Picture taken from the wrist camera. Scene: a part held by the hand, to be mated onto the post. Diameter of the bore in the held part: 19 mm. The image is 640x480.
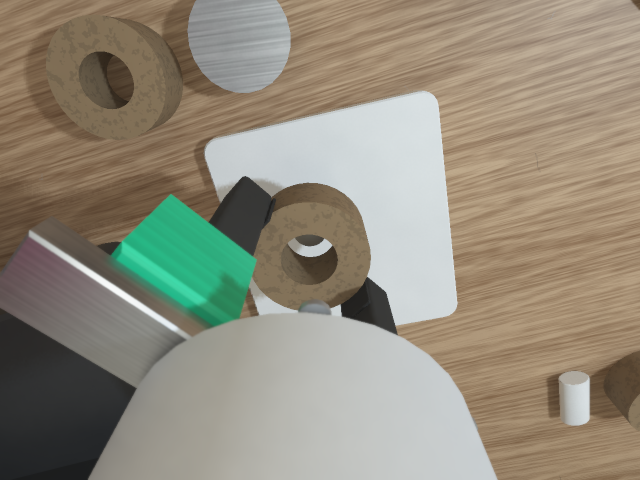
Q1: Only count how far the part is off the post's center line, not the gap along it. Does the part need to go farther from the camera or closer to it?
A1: Closer to the camera, by 0.8 mm.

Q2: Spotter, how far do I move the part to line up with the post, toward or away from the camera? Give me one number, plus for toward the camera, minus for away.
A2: +0.8 mm
